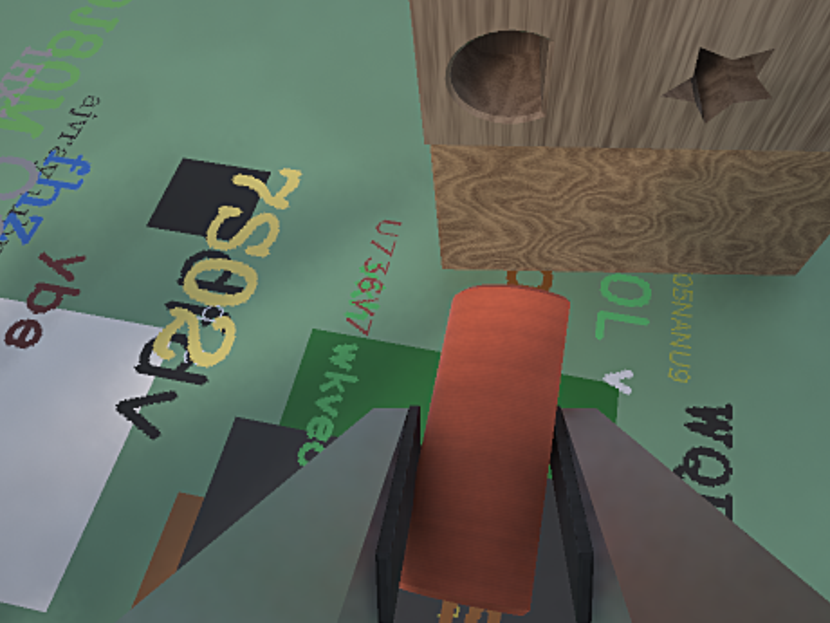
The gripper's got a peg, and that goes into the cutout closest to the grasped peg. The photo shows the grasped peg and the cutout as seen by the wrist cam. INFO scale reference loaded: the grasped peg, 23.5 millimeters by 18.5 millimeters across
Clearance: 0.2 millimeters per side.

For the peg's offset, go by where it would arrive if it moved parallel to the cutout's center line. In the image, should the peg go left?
Yes
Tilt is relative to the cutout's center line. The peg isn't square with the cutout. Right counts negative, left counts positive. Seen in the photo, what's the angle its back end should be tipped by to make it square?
-10°
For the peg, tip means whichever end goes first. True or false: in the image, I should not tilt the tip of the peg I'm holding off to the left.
False
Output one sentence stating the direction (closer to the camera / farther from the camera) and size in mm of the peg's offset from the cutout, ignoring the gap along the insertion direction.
The peg is 2.7 mm farther from the camera.
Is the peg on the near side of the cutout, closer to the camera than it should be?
No
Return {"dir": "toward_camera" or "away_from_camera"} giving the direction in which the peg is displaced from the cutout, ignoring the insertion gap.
{"dir": "away_from_camera"}
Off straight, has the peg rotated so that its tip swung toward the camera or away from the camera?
Toward the camera
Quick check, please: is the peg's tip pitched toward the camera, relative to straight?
Yes
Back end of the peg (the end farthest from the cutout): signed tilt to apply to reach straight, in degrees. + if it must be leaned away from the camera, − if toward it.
-6°
